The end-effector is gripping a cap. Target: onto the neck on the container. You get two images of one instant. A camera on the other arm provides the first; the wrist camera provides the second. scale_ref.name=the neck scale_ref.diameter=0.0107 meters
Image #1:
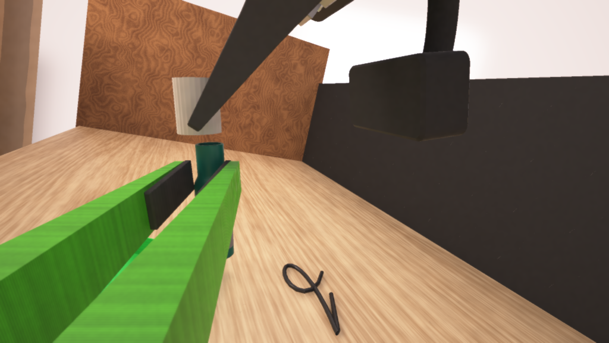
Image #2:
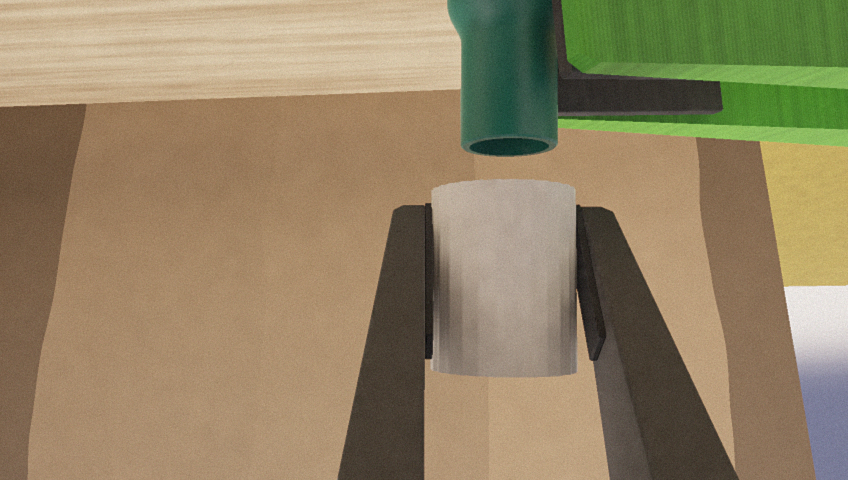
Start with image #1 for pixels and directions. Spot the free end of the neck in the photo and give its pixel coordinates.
(209,143)
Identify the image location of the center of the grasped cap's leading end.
(199,132)
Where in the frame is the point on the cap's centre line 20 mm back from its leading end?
(195,79)
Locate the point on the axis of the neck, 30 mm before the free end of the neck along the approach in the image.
(203,63)
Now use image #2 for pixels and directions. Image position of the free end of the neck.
(508,147)
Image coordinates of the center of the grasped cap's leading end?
(502,191)
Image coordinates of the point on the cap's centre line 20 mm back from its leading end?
(503,367)
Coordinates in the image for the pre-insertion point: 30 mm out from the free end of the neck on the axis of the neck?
(509,422)
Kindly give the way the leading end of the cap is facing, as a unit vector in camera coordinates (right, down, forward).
[0.01, -1.00, 0.09]
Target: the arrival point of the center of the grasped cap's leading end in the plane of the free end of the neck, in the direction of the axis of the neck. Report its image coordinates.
(502,153)
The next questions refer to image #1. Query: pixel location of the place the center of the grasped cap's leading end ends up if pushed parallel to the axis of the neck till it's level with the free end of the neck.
(200,144)
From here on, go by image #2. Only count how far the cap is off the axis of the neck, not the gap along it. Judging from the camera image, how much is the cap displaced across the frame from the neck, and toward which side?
0.7 mm toward the left
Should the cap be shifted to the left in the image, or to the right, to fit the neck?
It should be shifted to the right.
